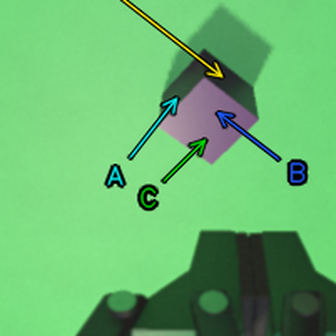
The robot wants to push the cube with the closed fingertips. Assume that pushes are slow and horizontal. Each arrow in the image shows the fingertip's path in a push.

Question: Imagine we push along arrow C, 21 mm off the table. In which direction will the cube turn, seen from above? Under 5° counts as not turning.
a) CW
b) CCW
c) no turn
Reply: b
